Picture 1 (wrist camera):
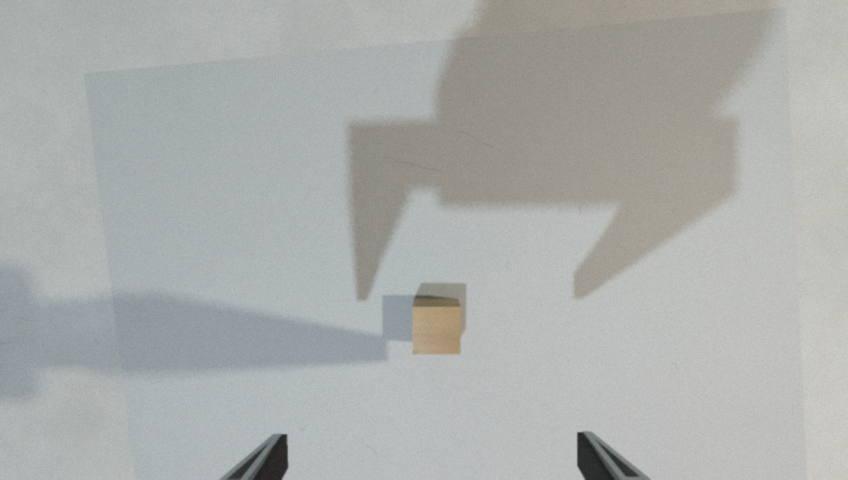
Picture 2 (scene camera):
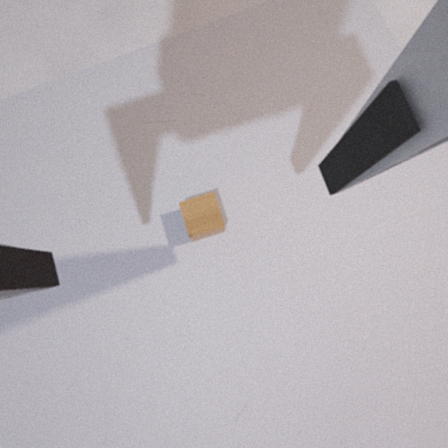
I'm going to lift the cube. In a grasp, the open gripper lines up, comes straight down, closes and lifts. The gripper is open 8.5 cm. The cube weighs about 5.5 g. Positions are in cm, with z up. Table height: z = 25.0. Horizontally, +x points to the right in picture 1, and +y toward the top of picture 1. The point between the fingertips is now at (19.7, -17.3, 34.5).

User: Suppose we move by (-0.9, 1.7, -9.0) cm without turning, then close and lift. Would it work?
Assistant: Yes.

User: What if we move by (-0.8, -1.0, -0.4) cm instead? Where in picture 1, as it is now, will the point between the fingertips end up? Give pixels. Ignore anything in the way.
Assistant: (405, 475)

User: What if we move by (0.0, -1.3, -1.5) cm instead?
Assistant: (432, 468)

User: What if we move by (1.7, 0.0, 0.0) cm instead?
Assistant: (490, 449)

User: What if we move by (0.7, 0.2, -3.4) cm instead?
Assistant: (450, 401)

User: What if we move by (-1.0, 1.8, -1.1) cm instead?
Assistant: (400, 378)
